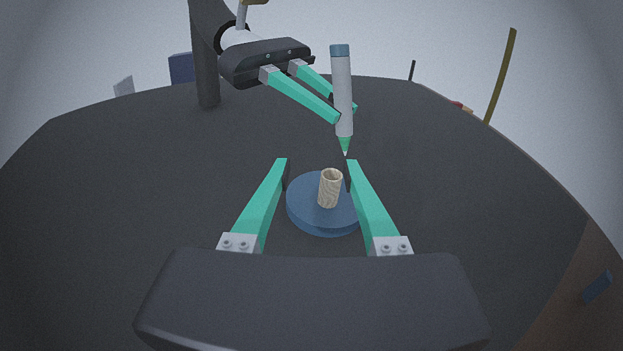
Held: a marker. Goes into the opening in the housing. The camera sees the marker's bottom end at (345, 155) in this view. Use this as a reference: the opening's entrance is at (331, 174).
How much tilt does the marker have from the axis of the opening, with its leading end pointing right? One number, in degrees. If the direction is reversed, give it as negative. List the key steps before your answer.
Leading end at (345, 155)
50 mm back along its center line: (343, 113)
If it were straight, that would be at (352, 114)
The difference has a component of 9.0 px left
At about 0.97 px/mm, that's 9.0 / 0.97 = 9.3 mm
Its rear end leans asin(9.3 / 50) = 11° that way, so its leading end points right
So: 11
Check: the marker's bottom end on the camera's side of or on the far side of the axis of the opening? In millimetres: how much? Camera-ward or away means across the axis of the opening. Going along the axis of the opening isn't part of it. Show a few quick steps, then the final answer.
Leading end at (345, 155), opening at (331, 174)
Gap along the axis ≈ 27.5 mm
Pushed straight in, it lands at (341, 174)
Its miss has a component of 1.3 px away from the camera
Scale that way ≈ 0.5 px/mm
Offset = 1.3 / 0.5 = 2.6 mm
So: 2.6 mm to the far side
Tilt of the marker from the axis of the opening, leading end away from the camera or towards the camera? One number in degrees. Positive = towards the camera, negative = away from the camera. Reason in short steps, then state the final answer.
If it were straight, the marker would be seen about 58° from end-on
It's seen about 61° from end-on
Its rear end leans 61 - 58 = 3° away from the camera, so its leading end points towards the camera
So: 3
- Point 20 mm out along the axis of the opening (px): (334, 160)
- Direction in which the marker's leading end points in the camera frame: [0.10, 0.83, 0.55]
